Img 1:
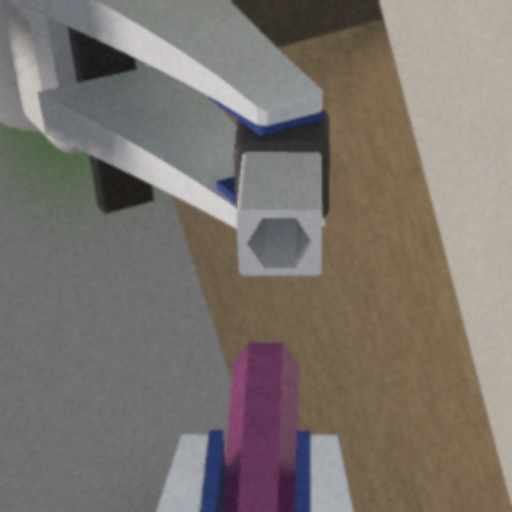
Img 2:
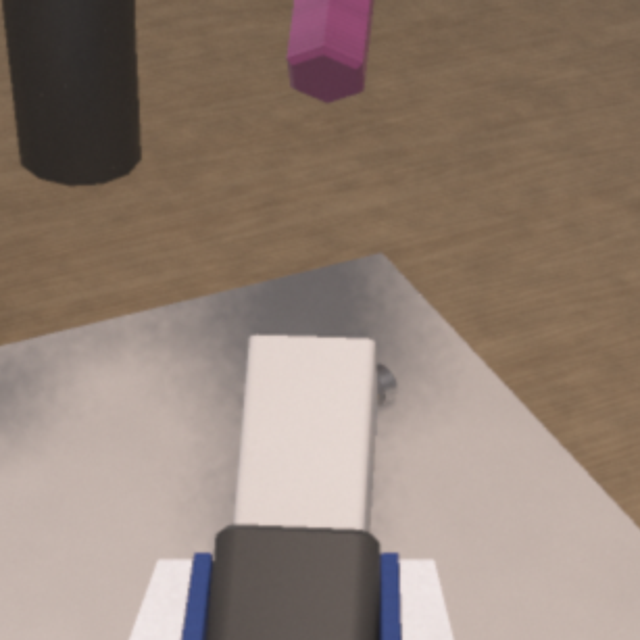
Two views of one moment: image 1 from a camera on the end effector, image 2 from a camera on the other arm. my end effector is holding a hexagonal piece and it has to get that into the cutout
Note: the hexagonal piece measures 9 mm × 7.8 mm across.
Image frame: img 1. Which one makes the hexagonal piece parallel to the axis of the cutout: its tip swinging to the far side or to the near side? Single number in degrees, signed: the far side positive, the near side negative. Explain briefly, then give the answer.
Tip at (266, 362)
20 mm back along its center line: (261, 466)
If it were straight, that would be at (261, 461)
The difference has a component of 5.0 px to the far side
At about 5.99 px/mm, that's 5.0 / 5.99 = 0.8 mm
Its tail end leans asin(0.8 / 20) = 2° that way, so its tip points to the near side
Answer: 2
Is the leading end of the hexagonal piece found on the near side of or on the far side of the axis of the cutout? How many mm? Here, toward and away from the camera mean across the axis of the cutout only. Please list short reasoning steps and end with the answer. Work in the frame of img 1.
Img 1: tip at (266, 362), cutout at (279, 243)
Img 2: tip at (325, 79), cutout at (316, 369)
Let g be the gap along the axis, d the offset away from img 1's camera, and s the offset to the right in img 1
s ≈ -1.1 mm
In img 1 it looks 15.8 mm out along the axis: 0.52 g + 0.86 d + 0.01 s = 15.8
In img 2 it looks 29.4 mm out along the axis: 0.9 g + 0.07 d - 0.44 s = 29.4
Solving: g = 32.2 mm, d = -1.1 mm
Answer: 1.1 mm to the near side
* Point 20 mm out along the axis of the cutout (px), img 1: (276, 316)
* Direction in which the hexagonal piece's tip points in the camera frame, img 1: [0.01, -0.72, 0.69]
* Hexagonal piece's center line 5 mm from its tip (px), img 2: (330, 39)
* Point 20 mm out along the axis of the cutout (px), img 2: (328, 190)
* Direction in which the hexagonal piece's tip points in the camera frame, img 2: [-0.10, 0.96, -0.27]
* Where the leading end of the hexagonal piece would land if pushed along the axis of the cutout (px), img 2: (304, 363)
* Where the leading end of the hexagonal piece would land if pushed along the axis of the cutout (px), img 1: (272, 237)
